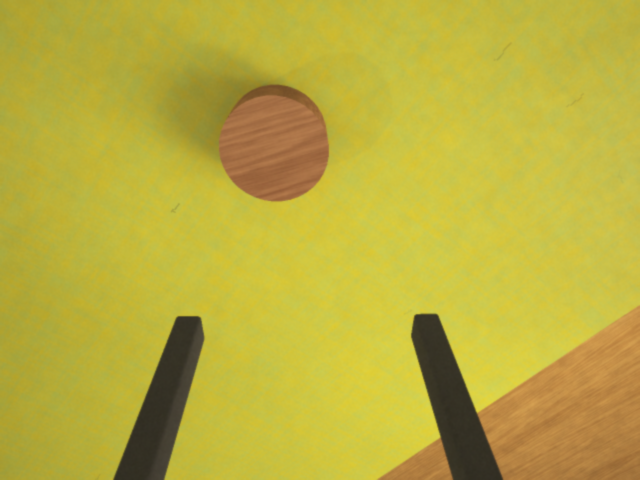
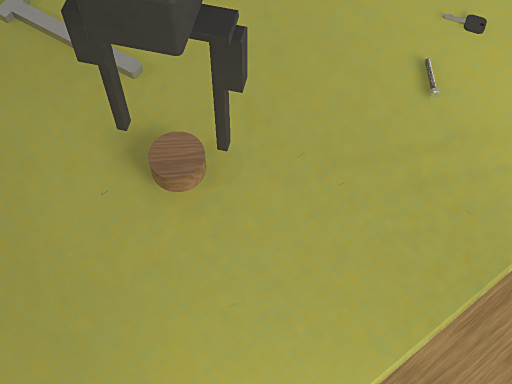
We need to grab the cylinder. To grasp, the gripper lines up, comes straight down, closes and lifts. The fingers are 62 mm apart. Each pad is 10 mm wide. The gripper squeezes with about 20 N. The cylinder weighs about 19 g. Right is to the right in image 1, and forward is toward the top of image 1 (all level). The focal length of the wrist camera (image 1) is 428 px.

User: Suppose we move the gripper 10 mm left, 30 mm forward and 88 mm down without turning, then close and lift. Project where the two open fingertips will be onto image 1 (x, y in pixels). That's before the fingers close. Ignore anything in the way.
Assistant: [211, 136] and [354, 136]

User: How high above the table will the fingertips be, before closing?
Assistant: 5 mm

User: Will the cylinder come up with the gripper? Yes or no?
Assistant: Yes

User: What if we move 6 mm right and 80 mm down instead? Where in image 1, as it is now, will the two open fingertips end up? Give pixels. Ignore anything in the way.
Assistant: [252, 206] and [387, 206]

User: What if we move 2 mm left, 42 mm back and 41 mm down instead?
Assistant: [231, 336] and [375, 334]
